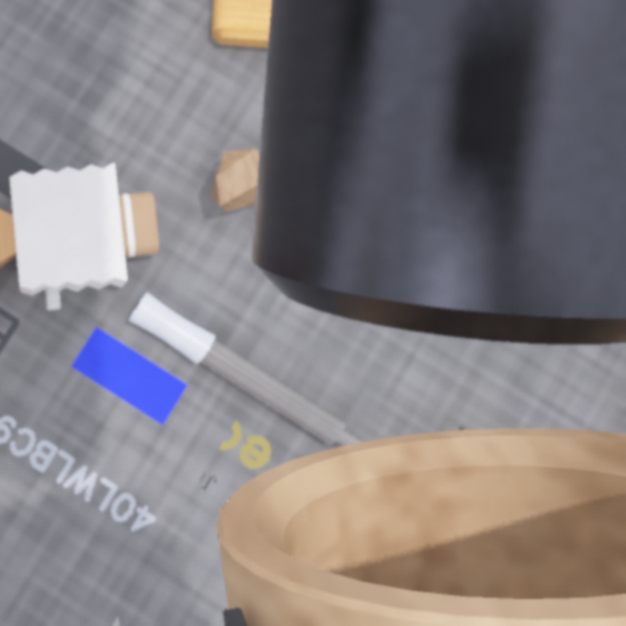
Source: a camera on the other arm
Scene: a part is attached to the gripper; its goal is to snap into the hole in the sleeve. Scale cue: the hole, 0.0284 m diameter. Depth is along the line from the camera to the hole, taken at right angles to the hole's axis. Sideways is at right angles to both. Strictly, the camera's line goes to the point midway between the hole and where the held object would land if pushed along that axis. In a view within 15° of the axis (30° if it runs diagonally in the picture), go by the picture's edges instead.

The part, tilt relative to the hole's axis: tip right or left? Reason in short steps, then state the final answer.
Tip at [453, 300]
10 mm back along its center line: [473, 150]
If it were straight, that would be at [434, 153]
The difference has a component of 39.0 px right
At about 16.95 px/mm, that's 39.0 / 16.95 = 2.3 mm
Its tail end leans asin(2.3 / 10) = 13° that way, so its tip points left
=> Left
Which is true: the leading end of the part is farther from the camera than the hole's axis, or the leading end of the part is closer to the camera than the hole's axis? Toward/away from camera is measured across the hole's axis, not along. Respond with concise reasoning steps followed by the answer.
Tip at [453, 300], hole at [488, 498]
Gap along the axis ≈ 14.5 mm
Pushed straight in, it lands at [482, 507]
Its miss has a component of 9.5 px closer to the camera
Scale that way ≈ 4.9 px/mm
Offset = 9.5 / 4.9 = 1.9 mm
=> Closer
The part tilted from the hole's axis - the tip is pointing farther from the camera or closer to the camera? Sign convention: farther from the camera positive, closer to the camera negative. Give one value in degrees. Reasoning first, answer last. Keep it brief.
If it were straight, the part would be seen about 83° from end-on
It's seen about 80° from end-on
Its tail end leans 83 - 80 = 3° closer to the camera, so its tip points farther from the camera
=> 3
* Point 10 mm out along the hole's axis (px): [469, 358]
